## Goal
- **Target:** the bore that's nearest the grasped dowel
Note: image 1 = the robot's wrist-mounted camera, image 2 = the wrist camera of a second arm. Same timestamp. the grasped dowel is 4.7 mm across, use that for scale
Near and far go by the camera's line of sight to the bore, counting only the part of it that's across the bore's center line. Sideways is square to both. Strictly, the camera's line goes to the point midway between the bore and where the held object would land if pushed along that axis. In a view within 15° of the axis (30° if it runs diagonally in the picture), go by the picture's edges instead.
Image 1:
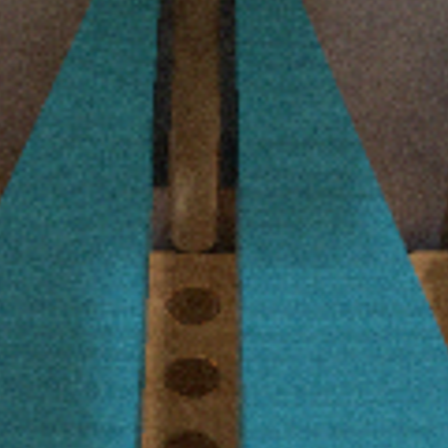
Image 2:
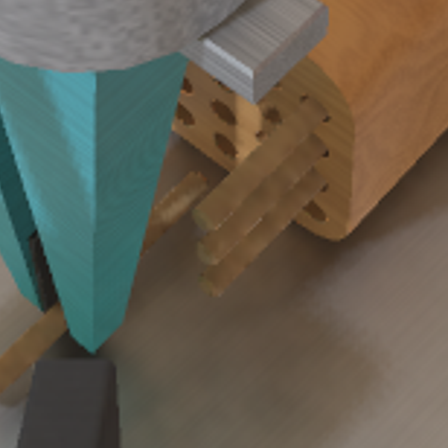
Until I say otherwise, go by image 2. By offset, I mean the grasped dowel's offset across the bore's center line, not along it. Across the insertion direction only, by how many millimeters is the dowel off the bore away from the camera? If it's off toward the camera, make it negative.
+2.9 mm

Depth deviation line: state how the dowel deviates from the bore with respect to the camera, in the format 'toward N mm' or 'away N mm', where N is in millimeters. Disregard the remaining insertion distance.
away 2.9 mm

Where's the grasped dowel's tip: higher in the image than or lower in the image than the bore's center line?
Lower

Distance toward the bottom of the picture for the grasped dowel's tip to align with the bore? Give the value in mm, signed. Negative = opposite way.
-1.4
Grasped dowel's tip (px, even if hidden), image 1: [193, 242]
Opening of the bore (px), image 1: [193, 304]
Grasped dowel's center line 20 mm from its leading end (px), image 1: [195, 107]
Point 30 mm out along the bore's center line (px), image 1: [196, 104]
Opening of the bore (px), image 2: [225, 145]
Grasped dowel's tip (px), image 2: [201, 179]
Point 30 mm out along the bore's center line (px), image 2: [112, 255]
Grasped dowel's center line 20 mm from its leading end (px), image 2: [126, 252]
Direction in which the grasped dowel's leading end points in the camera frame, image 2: [0.63, -0.56, 0.54]
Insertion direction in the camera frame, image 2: [0.63, -0.56, 0.54]
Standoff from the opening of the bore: 6.8 mm
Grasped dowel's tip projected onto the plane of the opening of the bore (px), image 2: [225, 155]
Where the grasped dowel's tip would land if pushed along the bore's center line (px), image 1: [192, 284]

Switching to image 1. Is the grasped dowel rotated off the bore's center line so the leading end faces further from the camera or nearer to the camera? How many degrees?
0°
